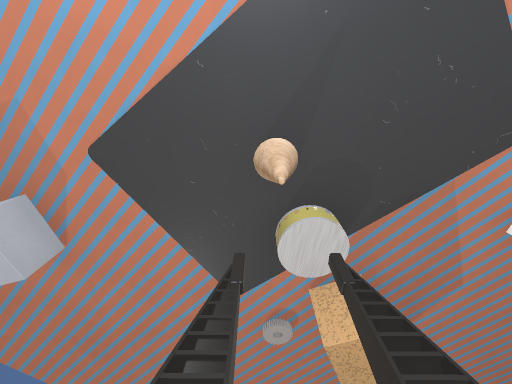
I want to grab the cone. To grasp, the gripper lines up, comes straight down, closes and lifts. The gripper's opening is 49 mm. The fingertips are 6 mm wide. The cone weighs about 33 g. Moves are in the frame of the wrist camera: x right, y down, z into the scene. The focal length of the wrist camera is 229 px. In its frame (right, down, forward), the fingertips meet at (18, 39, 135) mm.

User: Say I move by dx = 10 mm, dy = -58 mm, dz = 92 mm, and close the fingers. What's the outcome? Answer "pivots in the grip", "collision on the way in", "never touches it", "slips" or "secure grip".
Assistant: secure grip

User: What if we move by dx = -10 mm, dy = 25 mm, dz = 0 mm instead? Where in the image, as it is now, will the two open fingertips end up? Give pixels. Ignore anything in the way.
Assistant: (228, 301) and (311, 301)

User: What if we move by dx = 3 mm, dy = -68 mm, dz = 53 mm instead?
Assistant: (251, 156) and (311, 156)

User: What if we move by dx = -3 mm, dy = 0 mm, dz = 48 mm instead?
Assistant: (243, 240) and (305, 241)

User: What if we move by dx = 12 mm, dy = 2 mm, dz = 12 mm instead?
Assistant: (264, 255) and (340, 255)

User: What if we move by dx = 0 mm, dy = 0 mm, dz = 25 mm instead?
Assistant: (247, 247) and (317, 248)

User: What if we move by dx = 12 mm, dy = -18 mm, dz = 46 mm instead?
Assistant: (263, 219) and (326, 219)

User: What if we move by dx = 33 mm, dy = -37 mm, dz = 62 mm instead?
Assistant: (286, 194) and (343, 194)

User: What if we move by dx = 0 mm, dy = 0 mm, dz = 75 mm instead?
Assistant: (249, 234) and (302, 234)
